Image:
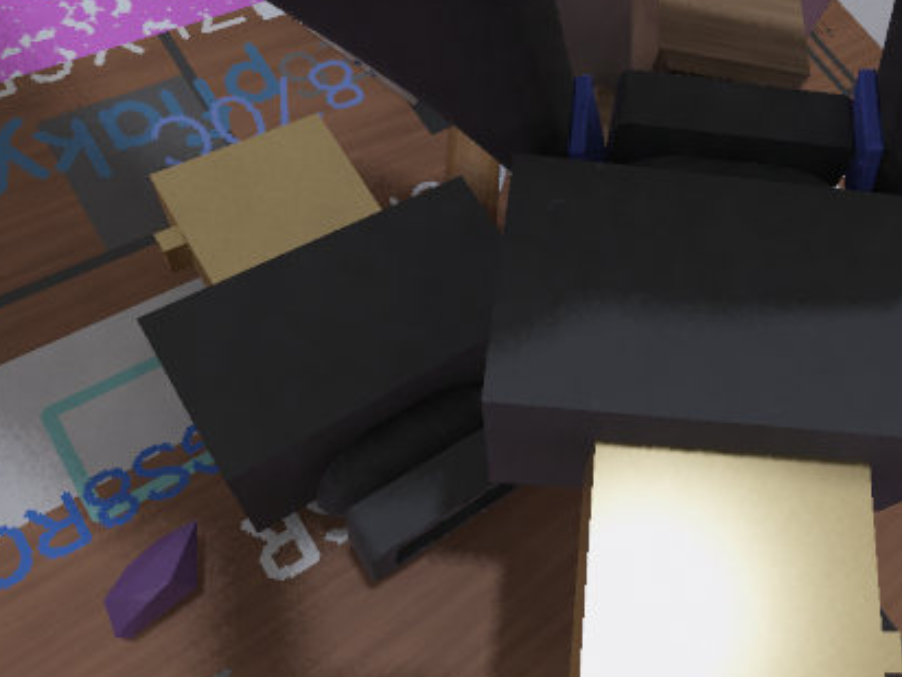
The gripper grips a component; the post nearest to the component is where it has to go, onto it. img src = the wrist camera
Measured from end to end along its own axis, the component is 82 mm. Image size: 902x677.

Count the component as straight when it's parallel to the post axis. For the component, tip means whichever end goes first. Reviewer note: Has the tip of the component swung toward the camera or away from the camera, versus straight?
The tip has swung 2° toward the camera.

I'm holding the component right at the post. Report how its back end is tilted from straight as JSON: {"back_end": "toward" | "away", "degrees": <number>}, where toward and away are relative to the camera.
{"back_end": "away", "degrees": 2}

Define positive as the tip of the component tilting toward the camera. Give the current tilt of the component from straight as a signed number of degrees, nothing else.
2

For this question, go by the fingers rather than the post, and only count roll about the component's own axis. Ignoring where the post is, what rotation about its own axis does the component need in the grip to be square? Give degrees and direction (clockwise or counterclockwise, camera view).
13° counterclockwise

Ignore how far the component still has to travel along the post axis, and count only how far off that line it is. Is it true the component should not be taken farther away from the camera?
No

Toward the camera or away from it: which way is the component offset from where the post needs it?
Toward

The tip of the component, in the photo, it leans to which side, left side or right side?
right

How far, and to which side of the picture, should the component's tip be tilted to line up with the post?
3° to the left

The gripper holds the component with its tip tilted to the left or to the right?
The tip is tilted to the right.

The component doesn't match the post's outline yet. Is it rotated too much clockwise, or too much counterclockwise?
It's rotated too much counterclockwise.
